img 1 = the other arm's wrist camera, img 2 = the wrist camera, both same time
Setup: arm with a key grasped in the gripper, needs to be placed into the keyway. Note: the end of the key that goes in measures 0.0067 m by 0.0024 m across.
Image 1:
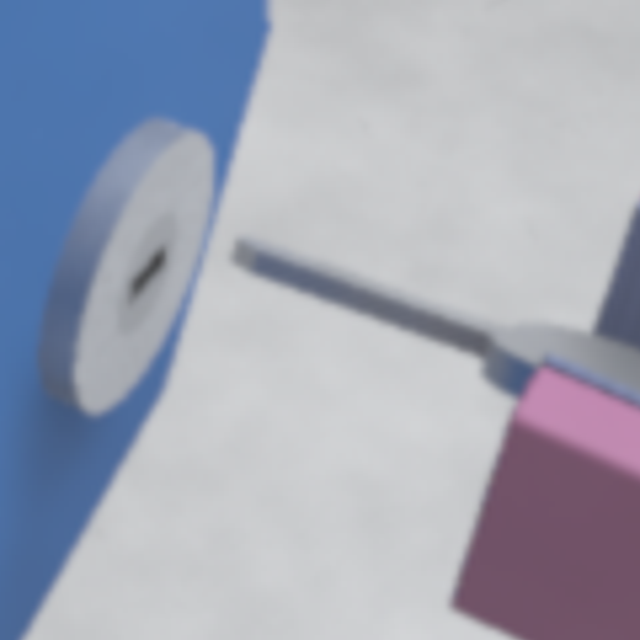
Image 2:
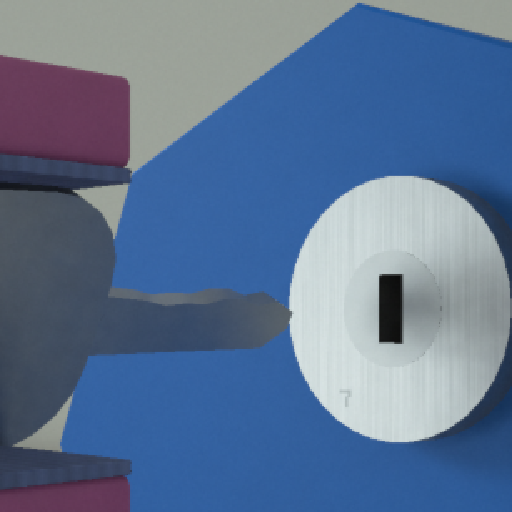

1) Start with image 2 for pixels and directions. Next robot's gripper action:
Swing the key's tail end 2.7° closer to the camera, pivoting on its tip. Turn it 28.9° counterclockwise, as seen from its tail end. Move the key 1 mm up in the image and 7 mm closer to the camera. Then slide it straight in.
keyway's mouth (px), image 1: (147, 273)
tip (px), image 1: (237, 248)
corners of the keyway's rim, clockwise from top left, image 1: (166, 240), (163, 265), (128, 306), (131, 281)
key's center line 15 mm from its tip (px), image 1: (384, 302)
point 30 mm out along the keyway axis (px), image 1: (435, 389)
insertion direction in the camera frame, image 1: [-0.88, -0.33, 0.34]
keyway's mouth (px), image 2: (390, 308)
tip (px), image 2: (282, 315)
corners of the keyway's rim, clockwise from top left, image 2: (379, 274), (403, 273), (403, 343), (379, 343)
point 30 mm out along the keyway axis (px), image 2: (191, 306)
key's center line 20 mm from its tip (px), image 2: (139, 318)
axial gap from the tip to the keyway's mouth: 9 mm
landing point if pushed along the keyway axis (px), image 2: (335, 315)
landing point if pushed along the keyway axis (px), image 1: (152, 215)
